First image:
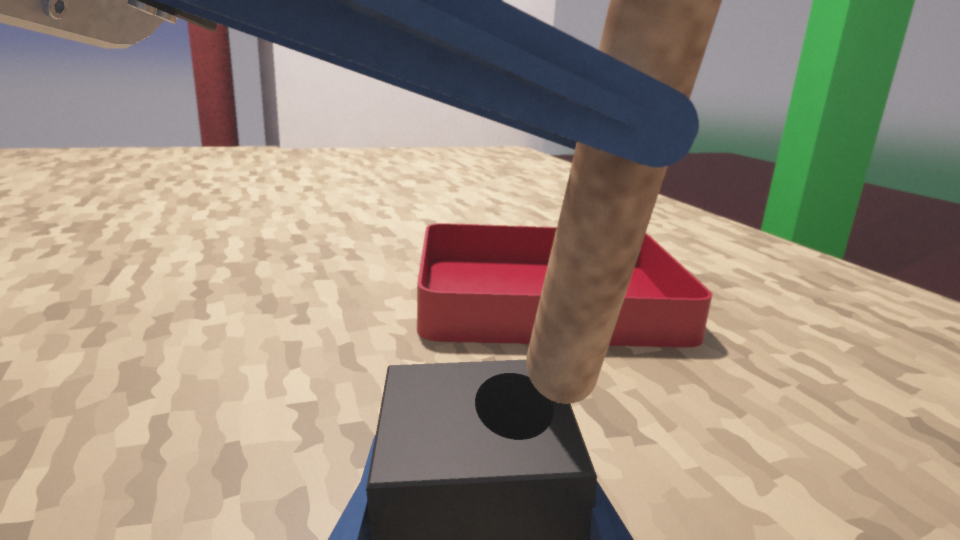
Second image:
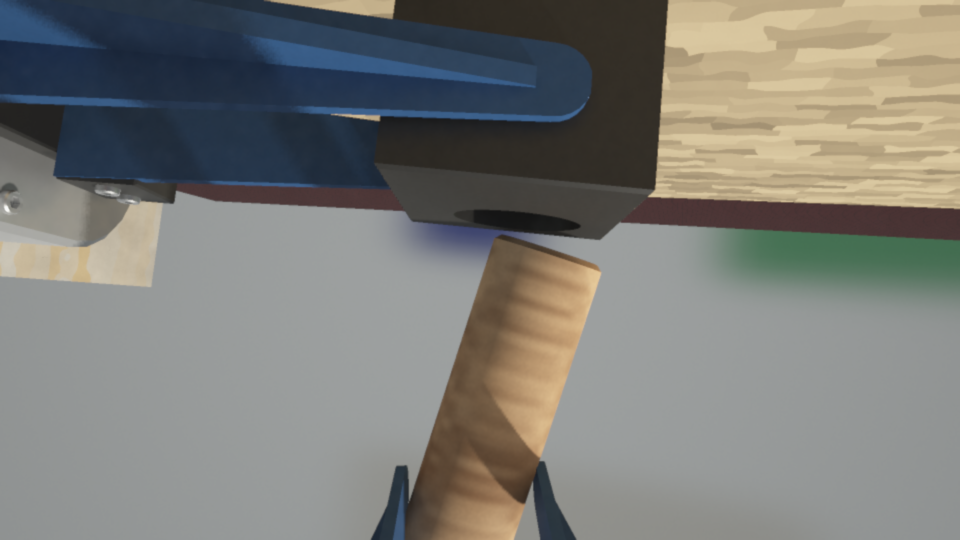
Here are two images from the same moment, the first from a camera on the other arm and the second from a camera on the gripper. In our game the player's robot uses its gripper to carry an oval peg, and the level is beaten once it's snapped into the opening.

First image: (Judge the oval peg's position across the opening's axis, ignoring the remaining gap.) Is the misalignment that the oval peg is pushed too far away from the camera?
Yes
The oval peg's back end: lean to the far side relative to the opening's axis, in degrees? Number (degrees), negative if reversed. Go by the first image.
-11
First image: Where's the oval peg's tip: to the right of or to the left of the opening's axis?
Right
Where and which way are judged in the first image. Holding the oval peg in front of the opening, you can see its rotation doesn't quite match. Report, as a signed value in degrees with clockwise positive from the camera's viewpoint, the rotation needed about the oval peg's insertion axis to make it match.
-13 degrees
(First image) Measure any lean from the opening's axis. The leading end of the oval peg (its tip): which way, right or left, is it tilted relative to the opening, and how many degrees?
Left, 10°
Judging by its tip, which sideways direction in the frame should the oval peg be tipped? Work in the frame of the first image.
Right
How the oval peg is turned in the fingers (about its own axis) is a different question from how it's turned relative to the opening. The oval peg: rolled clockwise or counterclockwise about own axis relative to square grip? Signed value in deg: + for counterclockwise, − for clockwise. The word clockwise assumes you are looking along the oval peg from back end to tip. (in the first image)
-9
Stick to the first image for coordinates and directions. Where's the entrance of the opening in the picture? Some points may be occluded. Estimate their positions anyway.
x=514, y=403
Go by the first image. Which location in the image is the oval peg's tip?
x=561, y=368
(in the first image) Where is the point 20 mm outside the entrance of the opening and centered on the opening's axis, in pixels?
x=514, y=314
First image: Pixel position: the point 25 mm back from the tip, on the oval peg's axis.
x=588, y=271
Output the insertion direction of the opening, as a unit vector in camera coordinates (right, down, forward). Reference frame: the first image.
[0.01, 0.94, 0.35]
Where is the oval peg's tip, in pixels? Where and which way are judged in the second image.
x=549, y=250
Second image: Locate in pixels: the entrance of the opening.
x=516, y=220
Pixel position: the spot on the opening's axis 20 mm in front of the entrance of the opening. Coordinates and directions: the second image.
x=506, y=325
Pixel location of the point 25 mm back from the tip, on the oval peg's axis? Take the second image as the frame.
x=513, y=363
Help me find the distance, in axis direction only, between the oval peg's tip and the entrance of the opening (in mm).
3.1 mm
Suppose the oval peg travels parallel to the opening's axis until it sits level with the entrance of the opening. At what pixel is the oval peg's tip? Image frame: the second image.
x=551, y=235
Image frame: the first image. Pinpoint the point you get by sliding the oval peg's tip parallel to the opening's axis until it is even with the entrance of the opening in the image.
x=560, y=380
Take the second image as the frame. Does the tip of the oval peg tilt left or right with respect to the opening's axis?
Right
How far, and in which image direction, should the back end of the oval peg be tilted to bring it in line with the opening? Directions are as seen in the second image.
13° to the right
